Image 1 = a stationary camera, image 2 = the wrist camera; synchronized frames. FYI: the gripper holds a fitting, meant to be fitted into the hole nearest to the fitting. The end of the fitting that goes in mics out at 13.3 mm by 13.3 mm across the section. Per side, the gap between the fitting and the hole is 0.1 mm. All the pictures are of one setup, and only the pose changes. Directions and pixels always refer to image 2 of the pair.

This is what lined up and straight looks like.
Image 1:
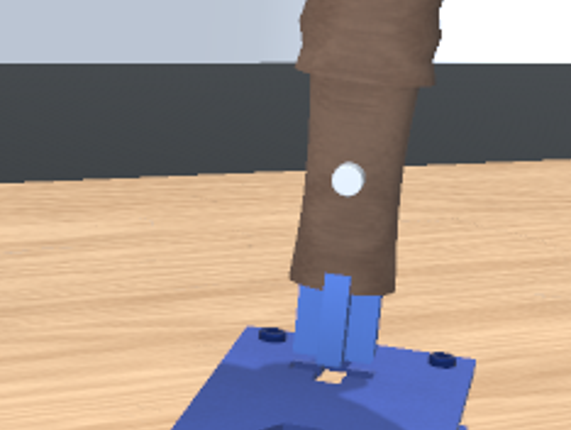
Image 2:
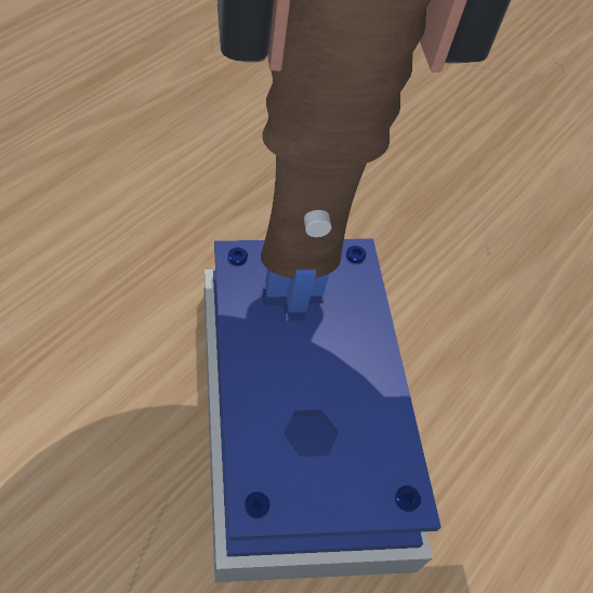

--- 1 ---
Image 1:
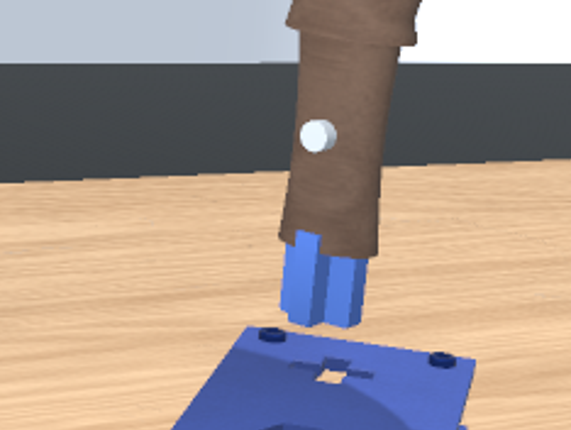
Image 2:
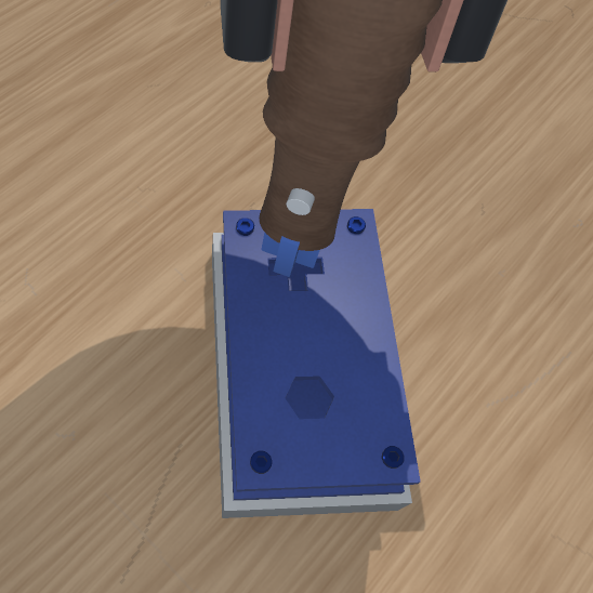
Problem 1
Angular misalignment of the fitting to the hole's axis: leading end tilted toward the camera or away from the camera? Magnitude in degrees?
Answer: 0 deg
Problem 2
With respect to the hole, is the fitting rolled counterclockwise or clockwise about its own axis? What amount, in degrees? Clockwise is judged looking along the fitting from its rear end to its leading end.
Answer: 23 deg clockwise
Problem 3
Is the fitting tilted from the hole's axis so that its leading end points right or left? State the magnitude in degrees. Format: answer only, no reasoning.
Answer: 0 deg
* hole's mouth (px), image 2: (296, 266)
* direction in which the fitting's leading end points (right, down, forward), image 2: [-0.06, 0.46, 0.89]

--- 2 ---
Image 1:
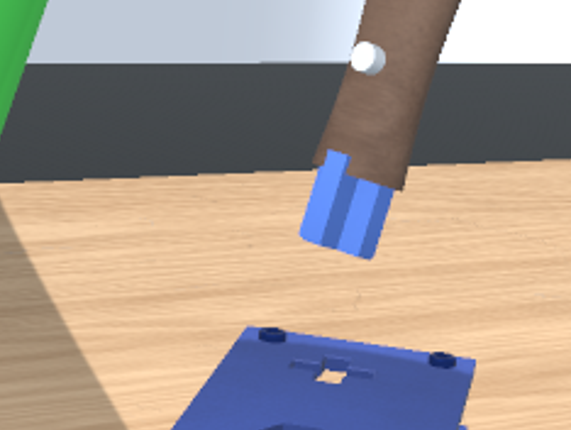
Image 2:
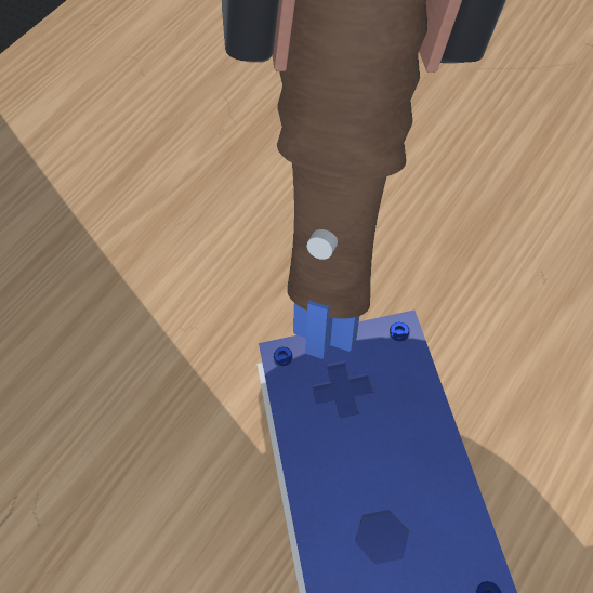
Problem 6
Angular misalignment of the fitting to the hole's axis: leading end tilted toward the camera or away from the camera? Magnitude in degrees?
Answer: 14 deg toward
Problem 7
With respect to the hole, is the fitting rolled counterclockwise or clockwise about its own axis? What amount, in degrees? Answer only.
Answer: 33 deg clockwise
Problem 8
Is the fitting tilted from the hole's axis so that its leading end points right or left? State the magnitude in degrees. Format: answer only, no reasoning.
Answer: 8 deg left
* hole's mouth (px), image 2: (342, 388)
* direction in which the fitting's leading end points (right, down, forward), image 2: [0.03, 0.74, 0.67]
